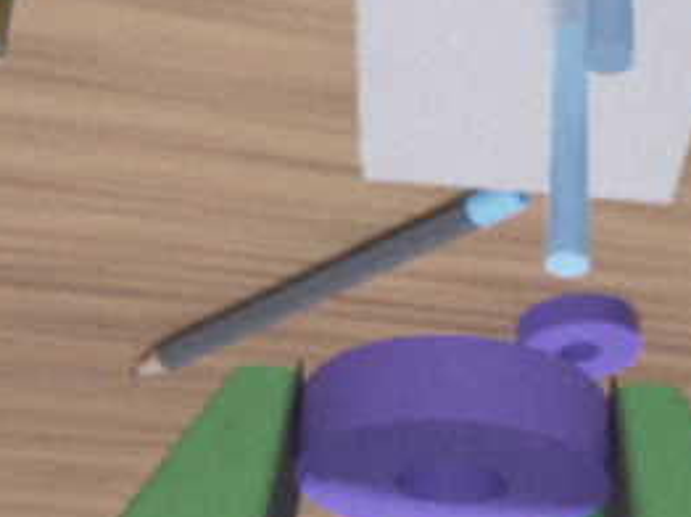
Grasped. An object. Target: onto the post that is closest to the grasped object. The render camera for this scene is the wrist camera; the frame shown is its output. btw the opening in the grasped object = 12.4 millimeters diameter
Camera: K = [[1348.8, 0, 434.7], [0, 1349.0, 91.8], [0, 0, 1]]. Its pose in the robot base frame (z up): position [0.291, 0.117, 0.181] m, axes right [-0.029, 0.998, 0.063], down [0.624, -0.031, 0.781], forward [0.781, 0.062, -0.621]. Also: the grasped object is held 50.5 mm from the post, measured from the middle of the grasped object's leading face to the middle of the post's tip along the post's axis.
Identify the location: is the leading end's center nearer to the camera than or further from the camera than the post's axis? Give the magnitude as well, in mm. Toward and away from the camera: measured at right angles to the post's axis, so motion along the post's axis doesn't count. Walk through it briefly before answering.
Leading end at (455, 403), post at (608, 58)
Gap along the axis ≈ 50.5 mm
Pushed straight on, it lands at (480, 57)
Its miss has a component of 2.6 px further from the camera
Scale that way ≈ 4.85 px/mm
Offset = 2.6 / 4.85 = 0.5 mm
Answer: 0.5 mm further

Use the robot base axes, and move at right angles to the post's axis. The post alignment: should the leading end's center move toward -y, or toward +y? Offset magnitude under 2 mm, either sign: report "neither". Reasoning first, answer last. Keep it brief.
Move to the right ≈ 17.1 mm, along [-0.07, 0.99, 0.14]
Move further from the camera ≈ -0.5 mm, along [1.00, 0.07, 0.01]
y: 17.1 × 0.99 + -0.5 × 0.07 = 16.9 mm
Answer: +y

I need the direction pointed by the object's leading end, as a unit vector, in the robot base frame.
[-0.03, 0.11, -0.99]

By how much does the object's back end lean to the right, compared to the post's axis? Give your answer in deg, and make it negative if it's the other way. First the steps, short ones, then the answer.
Leading end at (455, 403)
10 mm back along its center line: (451, 491)
If it were straight, that would be at (448, 490)
The difference has a component of 2.3 px to the right
At about 9.38 px/mm, that's 2.3 / 9.38 = 0.2 mm
Its back end leans asin(0.2 / 10) = 1° that way, so its leading end points to the left
Answer: 1

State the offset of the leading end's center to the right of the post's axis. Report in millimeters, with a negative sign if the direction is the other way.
-17.1

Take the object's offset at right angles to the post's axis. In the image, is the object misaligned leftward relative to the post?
Yes

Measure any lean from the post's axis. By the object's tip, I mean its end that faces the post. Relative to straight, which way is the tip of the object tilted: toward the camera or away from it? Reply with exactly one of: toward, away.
toward

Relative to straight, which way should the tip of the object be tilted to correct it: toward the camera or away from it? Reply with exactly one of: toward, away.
away

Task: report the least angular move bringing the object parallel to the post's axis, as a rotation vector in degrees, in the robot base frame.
[2, -2, 0]

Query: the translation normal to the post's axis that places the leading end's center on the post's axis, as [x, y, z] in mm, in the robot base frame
[-1.7, 16.8, 2.4]

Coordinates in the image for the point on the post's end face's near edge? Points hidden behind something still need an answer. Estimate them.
(609, 41)

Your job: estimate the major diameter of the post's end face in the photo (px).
53

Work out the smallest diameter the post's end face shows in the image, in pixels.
34

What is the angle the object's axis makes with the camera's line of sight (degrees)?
66

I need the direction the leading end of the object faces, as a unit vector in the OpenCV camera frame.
[0.05, -0.80, 0.60]

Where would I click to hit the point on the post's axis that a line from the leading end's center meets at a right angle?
(610, 409)
